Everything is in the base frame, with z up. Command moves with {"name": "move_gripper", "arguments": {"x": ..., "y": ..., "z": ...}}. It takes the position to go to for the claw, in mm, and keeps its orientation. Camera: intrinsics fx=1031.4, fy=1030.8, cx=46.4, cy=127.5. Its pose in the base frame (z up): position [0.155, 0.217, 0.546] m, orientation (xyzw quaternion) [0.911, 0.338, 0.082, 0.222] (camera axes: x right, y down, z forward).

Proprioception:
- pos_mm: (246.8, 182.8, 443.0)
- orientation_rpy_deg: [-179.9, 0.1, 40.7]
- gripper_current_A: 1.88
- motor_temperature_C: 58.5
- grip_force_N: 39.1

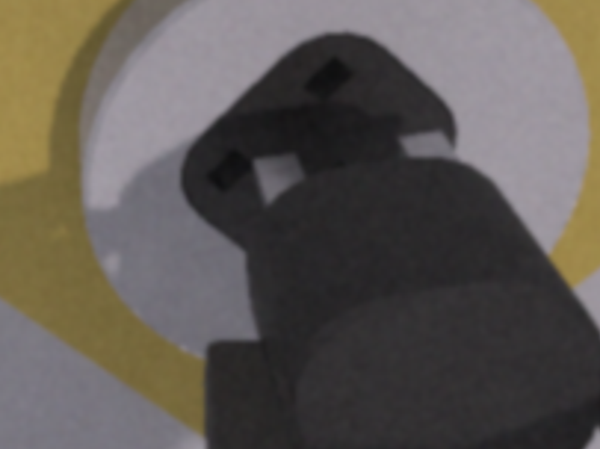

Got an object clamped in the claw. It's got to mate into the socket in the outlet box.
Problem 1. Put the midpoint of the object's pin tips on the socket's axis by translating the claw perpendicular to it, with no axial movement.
{"name": "move_gripper", "arguments": {"x": 242.5, "y": 183.1, "z": 443.0}}
